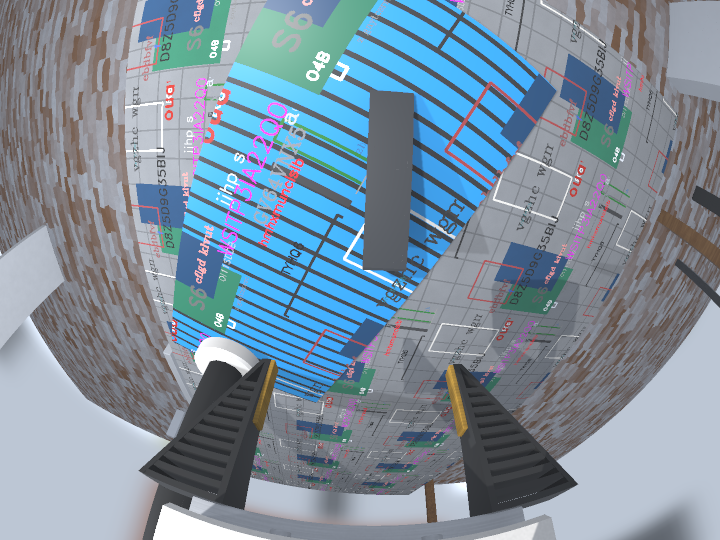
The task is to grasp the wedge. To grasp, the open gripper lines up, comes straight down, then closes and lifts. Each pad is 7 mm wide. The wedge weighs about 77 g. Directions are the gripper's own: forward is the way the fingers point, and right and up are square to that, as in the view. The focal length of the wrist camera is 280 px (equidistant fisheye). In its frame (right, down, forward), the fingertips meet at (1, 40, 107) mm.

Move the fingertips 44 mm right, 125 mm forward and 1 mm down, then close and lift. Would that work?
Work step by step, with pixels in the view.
Open fingertips: (377, 237) and (464, 240)
Their height above the table: 12 mm
Way in: a finger hits the wedge at (372, 260).
Answer: No.
